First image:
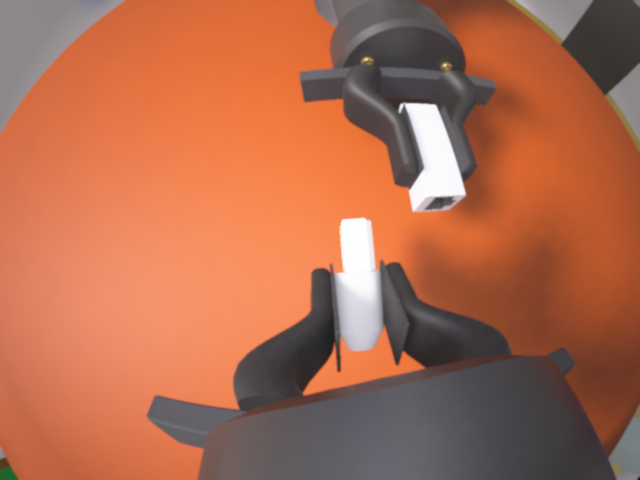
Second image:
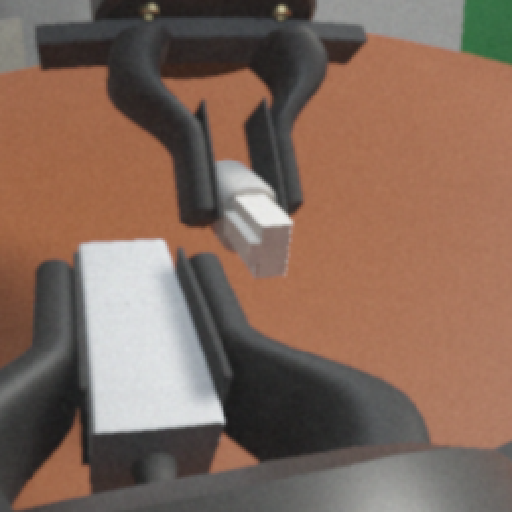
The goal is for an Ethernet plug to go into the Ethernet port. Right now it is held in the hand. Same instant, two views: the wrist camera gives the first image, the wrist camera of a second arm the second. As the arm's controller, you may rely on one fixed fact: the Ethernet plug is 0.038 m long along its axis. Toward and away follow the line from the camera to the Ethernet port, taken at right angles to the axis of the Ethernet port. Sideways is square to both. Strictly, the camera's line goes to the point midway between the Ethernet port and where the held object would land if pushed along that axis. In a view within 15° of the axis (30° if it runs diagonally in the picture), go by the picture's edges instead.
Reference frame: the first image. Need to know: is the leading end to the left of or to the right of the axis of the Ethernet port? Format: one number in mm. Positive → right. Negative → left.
-29.1

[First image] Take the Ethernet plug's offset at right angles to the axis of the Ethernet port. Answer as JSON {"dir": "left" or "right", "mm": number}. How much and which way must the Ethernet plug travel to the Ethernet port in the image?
{"dir": "right", "mm": 29.1}

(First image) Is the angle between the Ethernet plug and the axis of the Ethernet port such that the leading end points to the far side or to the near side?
near side

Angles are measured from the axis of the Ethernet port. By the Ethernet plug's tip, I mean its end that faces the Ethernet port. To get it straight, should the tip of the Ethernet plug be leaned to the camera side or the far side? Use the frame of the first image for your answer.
Lean it 5° to the far side.

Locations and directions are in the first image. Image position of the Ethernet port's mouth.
(438, 203)

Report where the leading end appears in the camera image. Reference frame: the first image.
(351, 223)

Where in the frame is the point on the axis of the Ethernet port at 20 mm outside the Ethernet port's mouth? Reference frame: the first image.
(448, 262)

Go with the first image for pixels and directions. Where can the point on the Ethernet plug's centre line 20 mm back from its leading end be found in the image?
(357, 288)

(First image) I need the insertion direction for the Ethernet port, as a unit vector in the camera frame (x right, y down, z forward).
[-0.07, -0.97, 0.23]

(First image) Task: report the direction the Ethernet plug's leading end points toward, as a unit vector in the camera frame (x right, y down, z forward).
[-0.07, -0.99, 0.14]

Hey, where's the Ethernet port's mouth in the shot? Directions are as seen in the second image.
(120, 279)

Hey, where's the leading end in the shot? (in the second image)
(274, 251)

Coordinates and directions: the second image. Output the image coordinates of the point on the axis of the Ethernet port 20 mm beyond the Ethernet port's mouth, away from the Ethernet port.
(110, 223)

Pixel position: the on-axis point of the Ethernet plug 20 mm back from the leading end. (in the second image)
(240, 211)

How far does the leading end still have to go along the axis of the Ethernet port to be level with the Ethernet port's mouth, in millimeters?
4.8 mm

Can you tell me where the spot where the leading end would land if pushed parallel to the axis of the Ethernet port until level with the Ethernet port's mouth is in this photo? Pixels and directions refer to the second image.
(283, 265)

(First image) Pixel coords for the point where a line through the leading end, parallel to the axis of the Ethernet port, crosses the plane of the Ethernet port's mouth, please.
(350, 208)
